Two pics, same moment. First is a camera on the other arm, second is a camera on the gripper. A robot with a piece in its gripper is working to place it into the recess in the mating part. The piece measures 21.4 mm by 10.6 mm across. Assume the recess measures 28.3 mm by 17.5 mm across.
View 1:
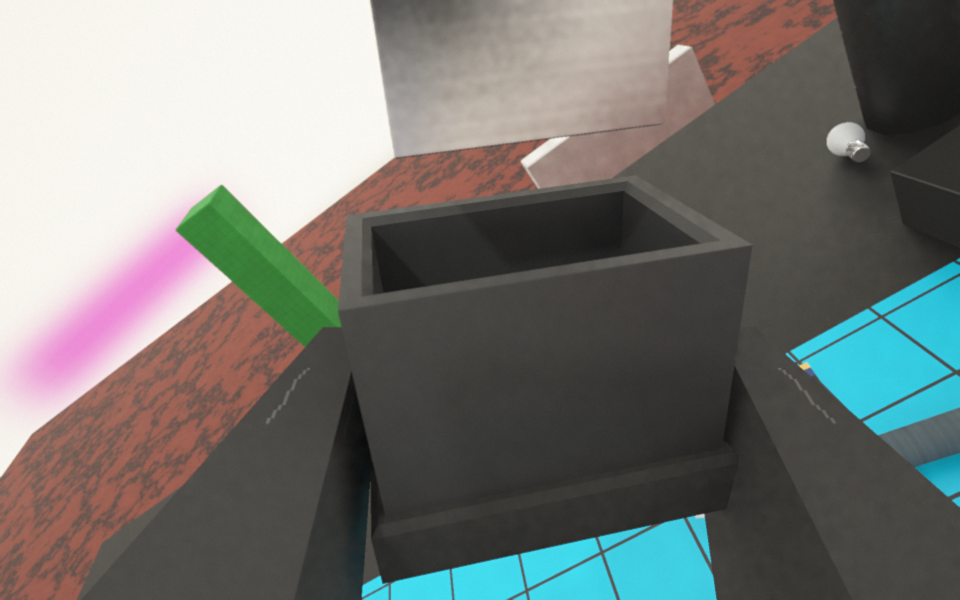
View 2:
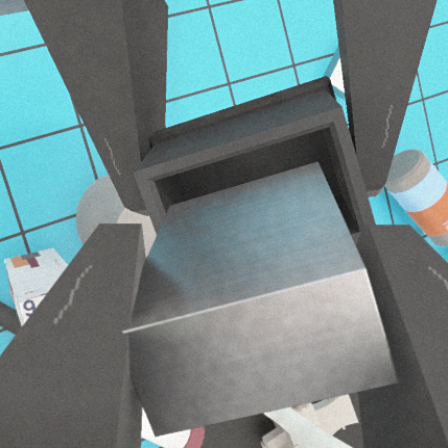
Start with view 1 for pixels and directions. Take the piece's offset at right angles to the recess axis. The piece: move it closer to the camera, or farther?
Farther

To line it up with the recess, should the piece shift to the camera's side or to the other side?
the other side
